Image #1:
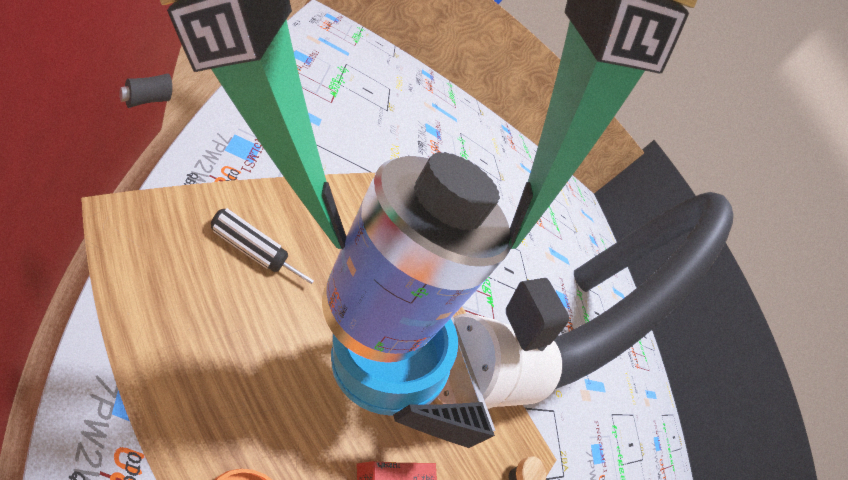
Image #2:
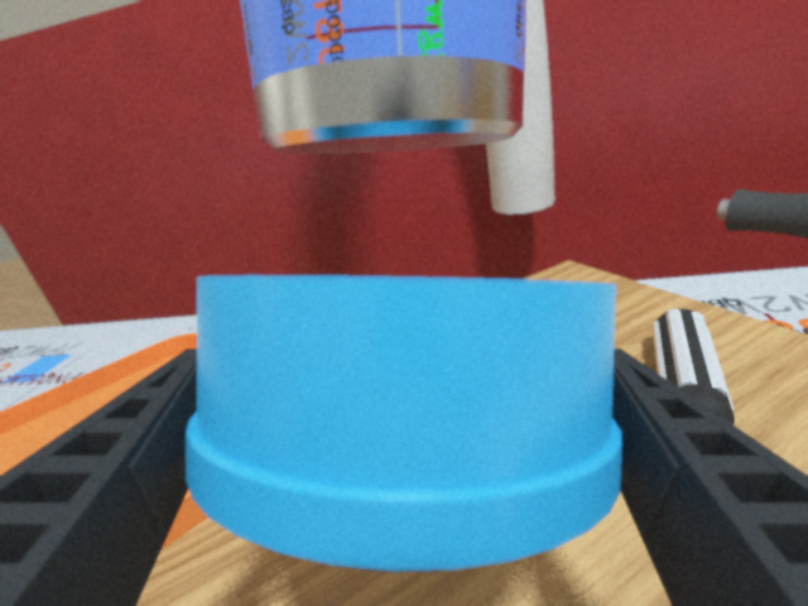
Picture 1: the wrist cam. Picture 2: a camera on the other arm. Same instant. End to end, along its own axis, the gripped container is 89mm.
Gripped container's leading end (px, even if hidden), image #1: (376, 311)
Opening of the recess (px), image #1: (396, 335)
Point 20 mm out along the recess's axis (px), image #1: (400, 316)
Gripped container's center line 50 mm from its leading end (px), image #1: (418, 248)
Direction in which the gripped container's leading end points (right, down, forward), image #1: [-0.44, 0.66, 0.61]
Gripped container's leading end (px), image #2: (392, 145)
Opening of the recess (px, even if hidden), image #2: (406, 282)
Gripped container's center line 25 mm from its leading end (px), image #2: (385, 22)
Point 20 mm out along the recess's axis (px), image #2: (408, 182)
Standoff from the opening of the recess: 32.2 mm
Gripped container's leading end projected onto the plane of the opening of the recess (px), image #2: (390, 283)
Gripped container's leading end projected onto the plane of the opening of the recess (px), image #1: (372, 343)
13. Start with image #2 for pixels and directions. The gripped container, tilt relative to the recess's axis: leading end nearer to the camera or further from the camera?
Further
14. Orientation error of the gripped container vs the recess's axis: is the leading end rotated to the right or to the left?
Right
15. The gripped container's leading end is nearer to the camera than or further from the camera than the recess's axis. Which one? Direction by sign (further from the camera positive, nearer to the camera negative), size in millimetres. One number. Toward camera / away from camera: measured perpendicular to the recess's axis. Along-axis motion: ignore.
14.9
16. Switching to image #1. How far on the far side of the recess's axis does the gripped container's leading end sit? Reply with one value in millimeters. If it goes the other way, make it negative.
-8.6
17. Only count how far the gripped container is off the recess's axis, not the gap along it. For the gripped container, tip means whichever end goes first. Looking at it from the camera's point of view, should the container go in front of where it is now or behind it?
behind
